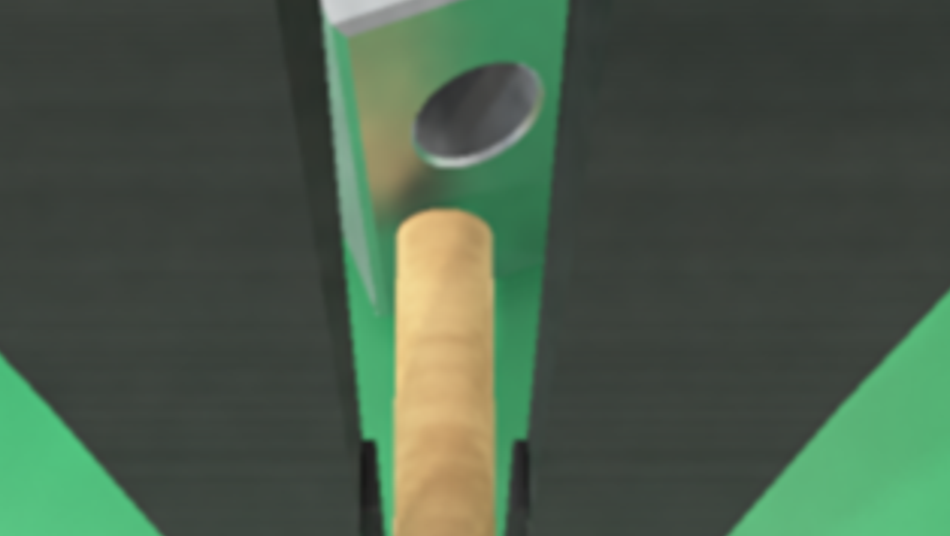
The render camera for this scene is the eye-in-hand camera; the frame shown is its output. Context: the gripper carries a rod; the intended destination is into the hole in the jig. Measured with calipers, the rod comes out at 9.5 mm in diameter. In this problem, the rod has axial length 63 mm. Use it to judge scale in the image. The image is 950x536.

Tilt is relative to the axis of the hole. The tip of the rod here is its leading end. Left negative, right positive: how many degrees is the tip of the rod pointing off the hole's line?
20°
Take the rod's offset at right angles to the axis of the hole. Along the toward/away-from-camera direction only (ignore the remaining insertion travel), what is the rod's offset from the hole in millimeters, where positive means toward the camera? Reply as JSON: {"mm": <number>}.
{"mm": -10.7}
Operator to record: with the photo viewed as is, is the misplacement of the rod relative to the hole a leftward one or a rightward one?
Leftward
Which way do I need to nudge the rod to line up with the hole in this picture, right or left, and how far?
Right, 7.8 mm
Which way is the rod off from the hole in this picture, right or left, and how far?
Left, 7.8 mm
